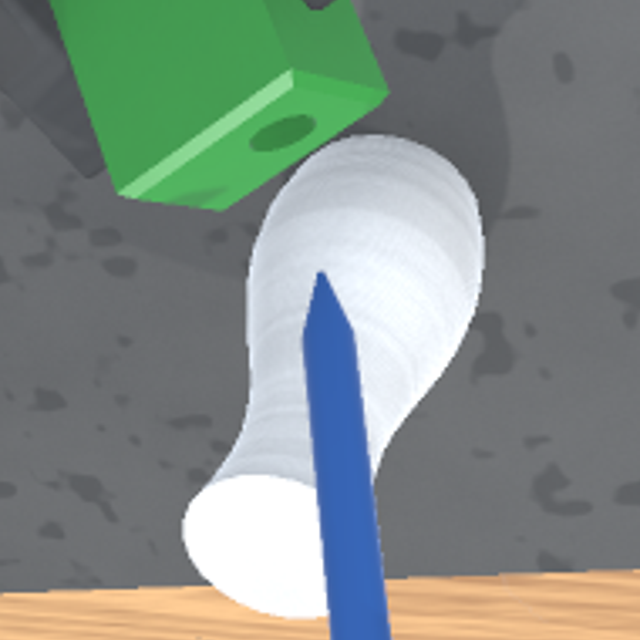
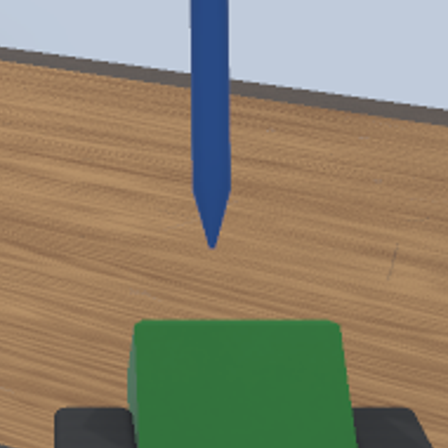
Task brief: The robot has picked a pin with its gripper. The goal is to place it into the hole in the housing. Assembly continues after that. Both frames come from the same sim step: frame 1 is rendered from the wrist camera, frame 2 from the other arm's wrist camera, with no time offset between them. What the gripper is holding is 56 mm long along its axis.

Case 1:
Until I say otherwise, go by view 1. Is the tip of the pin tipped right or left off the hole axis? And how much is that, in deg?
12 degrees right
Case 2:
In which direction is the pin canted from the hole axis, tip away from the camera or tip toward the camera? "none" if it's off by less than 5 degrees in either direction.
away
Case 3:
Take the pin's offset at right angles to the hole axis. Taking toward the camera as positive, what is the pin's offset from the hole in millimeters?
-3 mm
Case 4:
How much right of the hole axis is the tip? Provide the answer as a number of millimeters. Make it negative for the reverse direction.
-1
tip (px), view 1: (321, 272)
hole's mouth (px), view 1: (282, 133)
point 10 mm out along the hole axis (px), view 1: (325, 243)
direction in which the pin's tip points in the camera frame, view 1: [0.00, -0.80, 0.61]
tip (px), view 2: (212, 248)
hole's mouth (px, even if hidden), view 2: (197, 342)
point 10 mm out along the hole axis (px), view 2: (191, 251)
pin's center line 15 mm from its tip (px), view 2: (210, 109)
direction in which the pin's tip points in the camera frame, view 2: [-0.02, 0.98, -0.22]
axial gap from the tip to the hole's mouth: 11 mm
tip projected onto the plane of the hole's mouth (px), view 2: (220, 349)
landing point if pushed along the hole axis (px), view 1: (274, 151)
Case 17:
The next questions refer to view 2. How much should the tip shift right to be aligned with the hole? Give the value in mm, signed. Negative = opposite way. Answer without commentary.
-2
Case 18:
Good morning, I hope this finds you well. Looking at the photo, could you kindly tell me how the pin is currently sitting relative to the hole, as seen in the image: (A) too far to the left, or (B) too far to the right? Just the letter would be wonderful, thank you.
B
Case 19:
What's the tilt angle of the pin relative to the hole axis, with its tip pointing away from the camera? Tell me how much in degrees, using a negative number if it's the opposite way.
22
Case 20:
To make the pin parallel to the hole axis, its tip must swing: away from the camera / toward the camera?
toward
